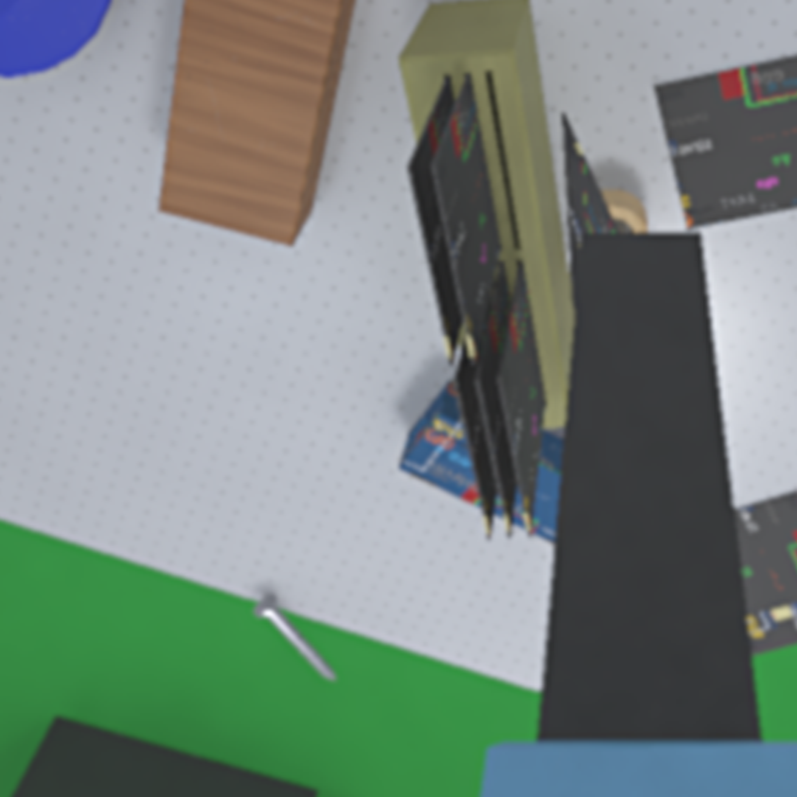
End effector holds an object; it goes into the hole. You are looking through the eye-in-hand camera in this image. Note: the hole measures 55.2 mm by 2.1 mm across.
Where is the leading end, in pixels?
(568, 212)
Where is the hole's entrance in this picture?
(503, 164)
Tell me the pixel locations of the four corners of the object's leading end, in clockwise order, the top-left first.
(561, 117), (565, 116), (575, 299), (571, 300)
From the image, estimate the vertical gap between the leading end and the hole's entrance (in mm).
28.8 mm
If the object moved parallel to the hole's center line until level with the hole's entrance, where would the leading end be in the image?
(574, 159)
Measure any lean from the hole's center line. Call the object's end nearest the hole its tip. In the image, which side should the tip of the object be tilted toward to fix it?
Right
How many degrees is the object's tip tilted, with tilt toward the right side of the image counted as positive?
-13°
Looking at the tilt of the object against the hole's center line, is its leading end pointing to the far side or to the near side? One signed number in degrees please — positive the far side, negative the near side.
4
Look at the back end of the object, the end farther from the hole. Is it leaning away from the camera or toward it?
Toward it
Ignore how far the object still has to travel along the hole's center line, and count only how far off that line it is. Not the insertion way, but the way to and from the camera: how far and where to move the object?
5.1 mm farther from the camera
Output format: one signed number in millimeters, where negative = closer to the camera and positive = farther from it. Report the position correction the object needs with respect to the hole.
5.1
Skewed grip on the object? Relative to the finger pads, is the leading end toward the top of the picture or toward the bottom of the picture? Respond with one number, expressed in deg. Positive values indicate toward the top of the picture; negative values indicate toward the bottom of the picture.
-1
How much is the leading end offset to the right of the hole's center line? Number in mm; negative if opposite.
18.6
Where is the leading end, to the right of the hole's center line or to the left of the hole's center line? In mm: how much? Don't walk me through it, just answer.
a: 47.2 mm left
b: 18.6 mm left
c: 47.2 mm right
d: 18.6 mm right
d
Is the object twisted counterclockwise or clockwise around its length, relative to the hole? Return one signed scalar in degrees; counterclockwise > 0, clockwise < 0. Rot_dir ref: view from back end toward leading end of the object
-4
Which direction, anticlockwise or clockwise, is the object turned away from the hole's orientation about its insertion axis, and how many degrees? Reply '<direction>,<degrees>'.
clockwise,4
